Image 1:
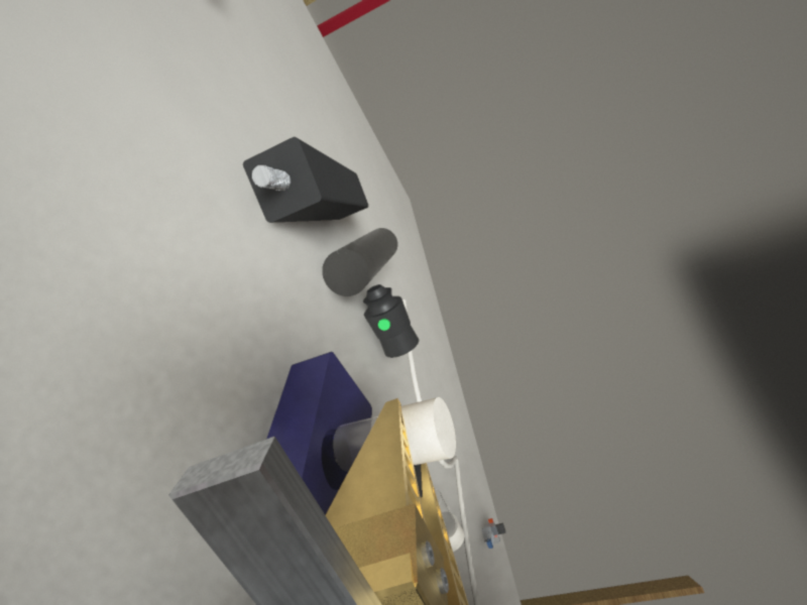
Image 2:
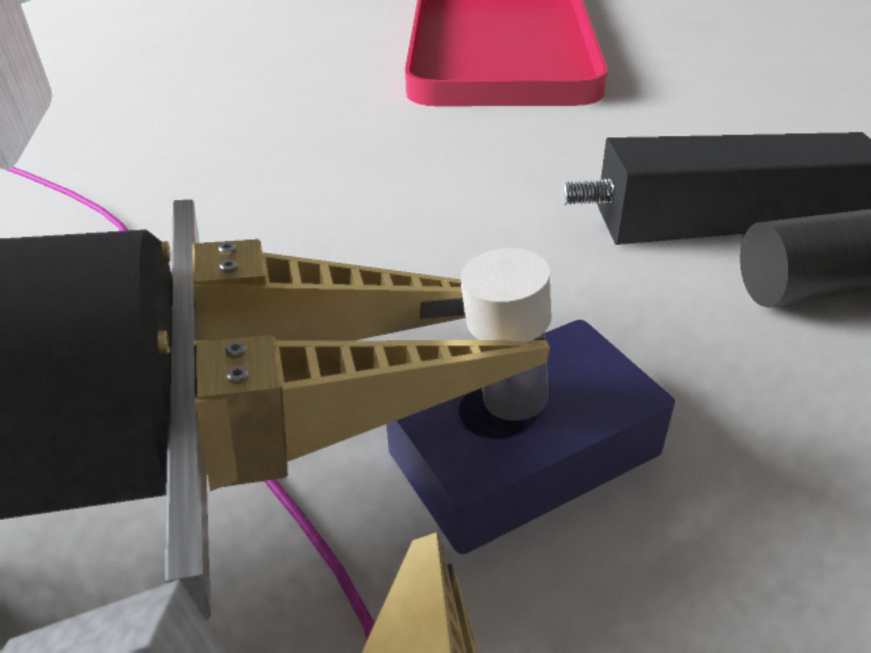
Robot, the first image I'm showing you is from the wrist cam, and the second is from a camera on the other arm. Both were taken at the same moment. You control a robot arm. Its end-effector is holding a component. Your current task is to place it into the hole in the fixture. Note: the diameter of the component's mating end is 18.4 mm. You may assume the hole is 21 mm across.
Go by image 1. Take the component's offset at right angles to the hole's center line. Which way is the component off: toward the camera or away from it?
Away from the camera, 5 mm.

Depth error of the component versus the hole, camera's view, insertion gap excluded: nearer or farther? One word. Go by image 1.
farther

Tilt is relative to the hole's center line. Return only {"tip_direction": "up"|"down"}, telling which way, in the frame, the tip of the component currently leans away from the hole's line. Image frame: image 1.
{"tip_direction": "up"}

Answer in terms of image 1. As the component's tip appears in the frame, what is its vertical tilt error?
Tip tilted up

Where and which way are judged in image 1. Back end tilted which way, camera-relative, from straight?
Toward the camera.

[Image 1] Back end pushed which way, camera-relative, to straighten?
Away from the camera.

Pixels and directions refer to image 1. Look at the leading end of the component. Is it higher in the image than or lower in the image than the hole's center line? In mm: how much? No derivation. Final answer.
higher, 4 mm

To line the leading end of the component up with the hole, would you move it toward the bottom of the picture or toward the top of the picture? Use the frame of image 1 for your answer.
down

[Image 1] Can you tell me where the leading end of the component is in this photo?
(344, 448)

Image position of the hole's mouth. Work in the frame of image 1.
(337, 460)

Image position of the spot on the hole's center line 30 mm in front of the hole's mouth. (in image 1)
(407, 442)

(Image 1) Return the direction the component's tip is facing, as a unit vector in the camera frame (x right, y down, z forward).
[-0.90, 0.30, 0.33]

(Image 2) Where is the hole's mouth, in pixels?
(495, 406)

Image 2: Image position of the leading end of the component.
(516, 398)

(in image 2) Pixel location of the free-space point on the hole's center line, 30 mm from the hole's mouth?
(498, 325)

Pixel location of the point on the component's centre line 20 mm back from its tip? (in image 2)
(511, 346)

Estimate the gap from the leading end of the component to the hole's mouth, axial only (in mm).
1 mm

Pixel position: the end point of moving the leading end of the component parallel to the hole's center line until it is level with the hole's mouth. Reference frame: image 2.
(516, 402)

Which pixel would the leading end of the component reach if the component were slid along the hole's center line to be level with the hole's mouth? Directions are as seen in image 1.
(341, 448)
